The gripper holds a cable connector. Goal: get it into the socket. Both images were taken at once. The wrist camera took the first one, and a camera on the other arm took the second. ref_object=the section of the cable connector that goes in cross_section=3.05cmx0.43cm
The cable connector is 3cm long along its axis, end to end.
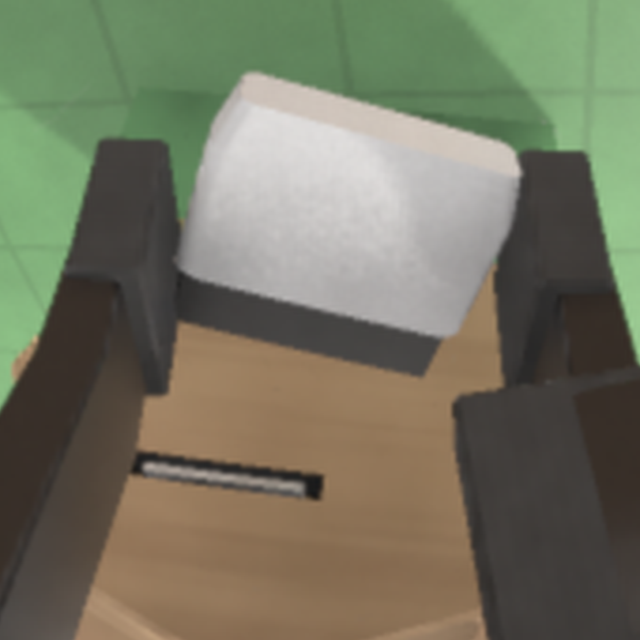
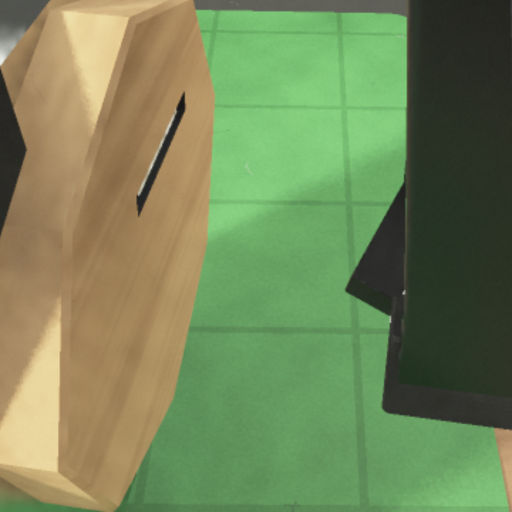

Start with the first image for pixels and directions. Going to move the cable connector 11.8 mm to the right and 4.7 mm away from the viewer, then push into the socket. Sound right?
No. That move goes the wrong way. Swing the cable connector's rear end 19 degrees to the left and 11 degrees toward the viewer, pivoting on its leading end. Twist it 5 degrees clockwise, as seen from its rear end. Move the cable connector 11.8 mm to the left and 4.7 mm away from the viewer. Then slide it straight in.
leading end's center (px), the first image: (299, 339)
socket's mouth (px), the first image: (221, 474)
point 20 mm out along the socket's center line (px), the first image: (210, 406)
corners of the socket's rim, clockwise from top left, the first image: (127, 448), (325, 474), (321, 500), (120, 473)
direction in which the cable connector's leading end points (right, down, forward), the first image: [-0.31, 0.81, 0.50]
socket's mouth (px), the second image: (162, 149)
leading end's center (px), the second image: (384, 216)
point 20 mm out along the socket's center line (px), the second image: (273, 161)
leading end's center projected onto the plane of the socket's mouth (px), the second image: (141, 188)
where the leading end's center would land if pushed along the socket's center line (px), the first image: (303, 495)
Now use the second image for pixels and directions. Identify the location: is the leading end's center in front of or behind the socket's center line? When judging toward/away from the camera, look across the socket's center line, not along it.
in front
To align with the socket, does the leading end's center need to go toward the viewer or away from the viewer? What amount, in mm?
away, 10.6 mm
